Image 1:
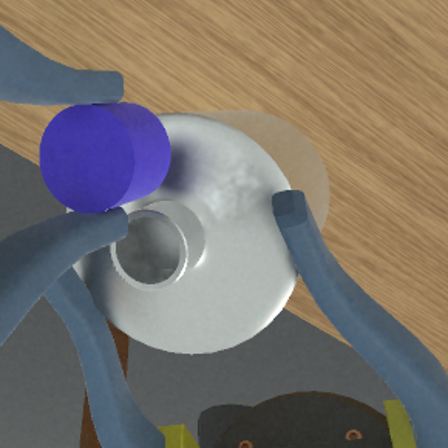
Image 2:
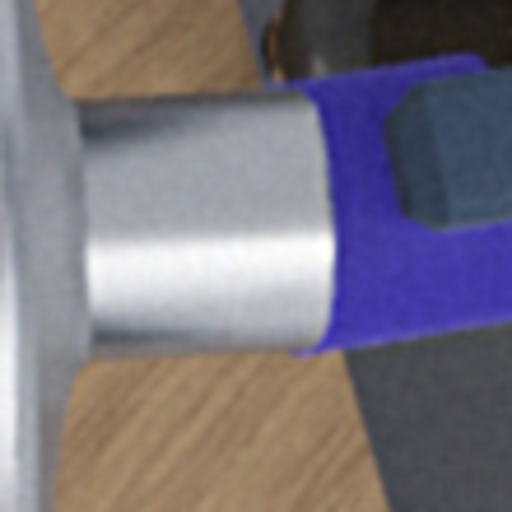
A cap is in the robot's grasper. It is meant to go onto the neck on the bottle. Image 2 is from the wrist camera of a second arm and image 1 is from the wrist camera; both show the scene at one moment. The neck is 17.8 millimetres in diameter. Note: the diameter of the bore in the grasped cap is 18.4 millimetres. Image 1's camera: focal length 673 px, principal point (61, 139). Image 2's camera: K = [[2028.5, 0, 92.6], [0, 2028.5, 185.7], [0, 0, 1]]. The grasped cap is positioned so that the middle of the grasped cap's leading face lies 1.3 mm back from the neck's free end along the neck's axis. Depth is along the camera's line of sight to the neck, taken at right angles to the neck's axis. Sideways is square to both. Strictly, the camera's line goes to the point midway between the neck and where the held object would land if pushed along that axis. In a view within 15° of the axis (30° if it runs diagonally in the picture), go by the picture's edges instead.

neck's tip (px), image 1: (147, 250)
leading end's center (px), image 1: (125, 151)
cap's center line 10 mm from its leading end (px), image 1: (103, 155)
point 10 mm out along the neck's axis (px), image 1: (131, 260)
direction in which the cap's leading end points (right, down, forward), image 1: [0.52, -0.07, 0.85]
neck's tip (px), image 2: (306, 218)
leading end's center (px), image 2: (269, 223)
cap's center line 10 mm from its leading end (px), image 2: (393, 203)
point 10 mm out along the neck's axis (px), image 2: (451, 210)
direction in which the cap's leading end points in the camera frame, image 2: [-0.98, 0.16, -0.09]
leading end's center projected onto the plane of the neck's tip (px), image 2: (253, 224)
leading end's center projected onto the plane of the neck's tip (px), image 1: (127, 151)

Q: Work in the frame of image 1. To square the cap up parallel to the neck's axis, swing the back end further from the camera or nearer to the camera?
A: nearer

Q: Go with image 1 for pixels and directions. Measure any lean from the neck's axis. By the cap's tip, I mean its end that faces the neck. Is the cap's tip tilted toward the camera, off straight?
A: Yes.

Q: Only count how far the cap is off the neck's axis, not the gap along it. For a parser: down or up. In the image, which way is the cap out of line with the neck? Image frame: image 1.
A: up

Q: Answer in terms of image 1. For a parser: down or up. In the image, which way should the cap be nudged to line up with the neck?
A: down
